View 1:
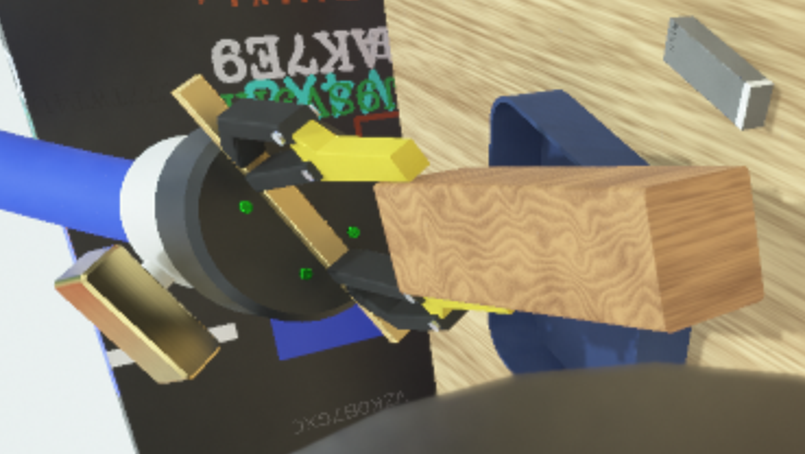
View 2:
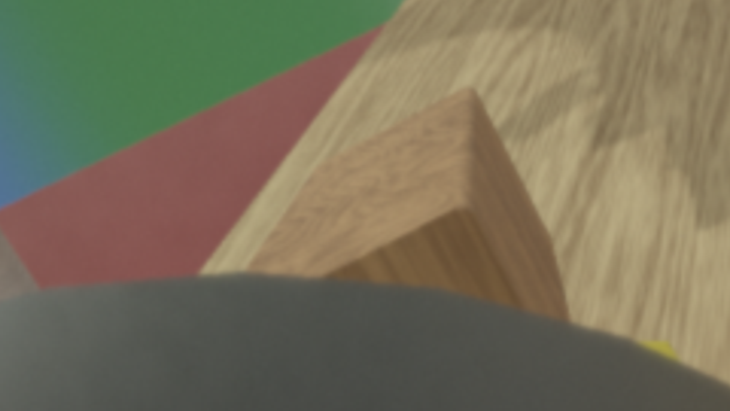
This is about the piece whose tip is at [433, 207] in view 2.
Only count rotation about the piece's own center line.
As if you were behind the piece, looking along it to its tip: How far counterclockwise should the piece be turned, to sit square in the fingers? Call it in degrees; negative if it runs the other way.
-27.4
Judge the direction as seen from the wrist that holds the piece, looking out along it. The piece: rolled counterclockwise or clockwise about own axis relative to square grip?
counterclockwise
